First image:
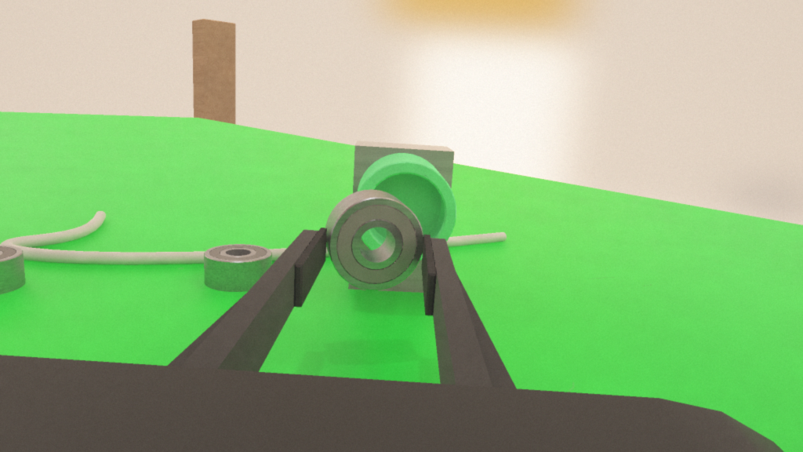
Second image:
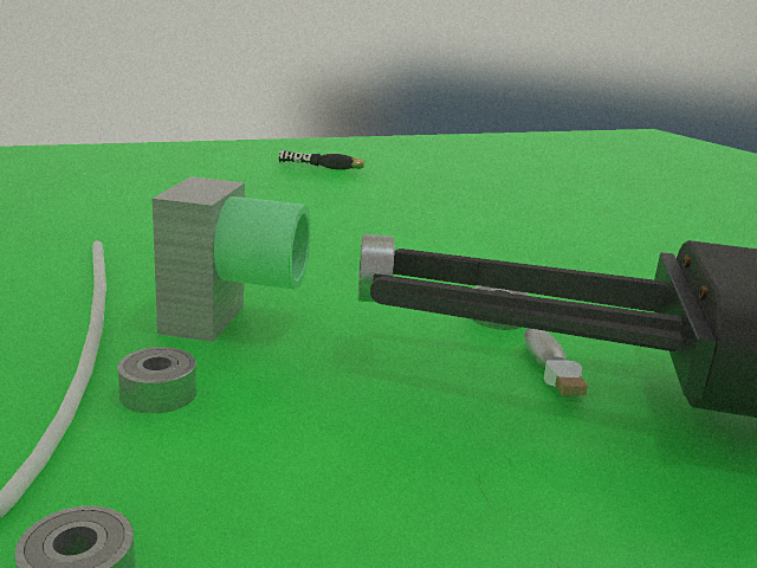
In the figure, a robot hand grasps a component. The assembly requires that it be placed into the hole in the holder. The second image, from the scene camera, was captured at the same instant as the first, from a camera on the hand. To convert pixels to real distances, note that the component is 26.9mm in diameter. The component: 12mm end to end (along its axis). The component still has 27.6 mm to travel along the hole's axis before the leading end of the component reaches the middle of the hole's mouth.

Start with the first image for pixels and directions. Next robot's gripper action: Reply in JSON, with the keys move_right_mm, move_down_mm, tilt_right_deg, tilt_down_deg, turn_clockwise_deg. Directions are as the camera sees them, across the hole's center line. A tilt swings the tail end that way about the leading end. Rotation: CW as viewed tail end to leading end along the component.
{"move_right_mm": 12.1, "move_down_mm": -0.6, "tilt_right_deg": -11, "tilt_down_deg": -1, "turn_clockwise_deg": 0}
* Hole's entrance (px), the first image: (405, 213)
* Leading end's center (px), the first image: (369, 234)
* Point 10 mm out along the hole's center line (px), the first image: (407, 219)
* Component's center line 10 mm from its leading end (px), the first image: (375, 242)
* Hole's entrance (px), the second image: (301, 247)
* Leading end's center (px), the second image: (360, 267)
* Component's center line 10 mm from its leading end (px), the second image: (385, 269)
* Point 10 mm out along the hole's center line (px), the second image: (324, 249)
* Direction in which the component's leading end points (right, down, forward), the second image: [-1.00, -0.06, -0.05]
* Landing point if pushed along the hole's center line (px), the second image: (293, 259)
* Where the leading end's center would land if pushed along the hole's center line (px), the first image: (370, 215)
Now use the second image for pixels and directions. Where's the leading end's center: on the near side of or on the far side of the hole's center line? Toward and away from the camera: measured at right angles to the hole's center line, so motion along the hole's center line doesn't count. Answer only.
Near side
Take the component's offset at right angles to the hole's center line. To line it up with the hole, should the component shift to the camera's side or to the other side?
the other side
